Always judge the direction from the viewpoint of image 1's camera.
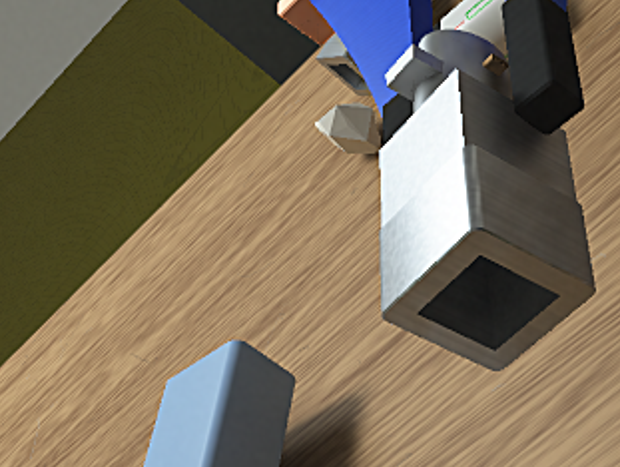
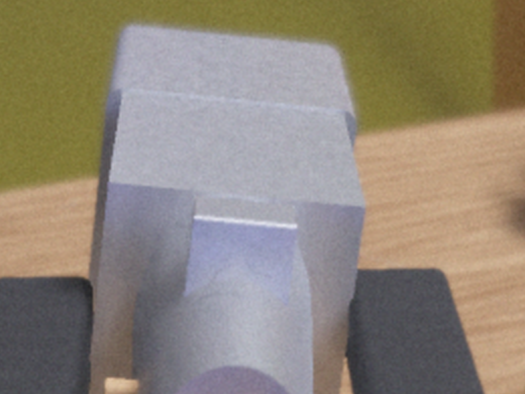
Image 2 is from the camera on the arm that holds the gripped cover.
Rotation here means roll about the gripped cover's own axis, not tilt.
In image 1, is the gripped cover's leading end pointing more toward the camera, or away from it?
Toward
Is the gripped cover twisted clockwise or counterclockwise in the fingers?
Counterclockwise
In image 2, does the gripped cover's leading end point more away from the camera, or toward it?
Away
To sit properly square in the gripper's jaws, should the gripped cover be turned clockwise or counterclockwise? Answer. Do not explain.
Clockwise
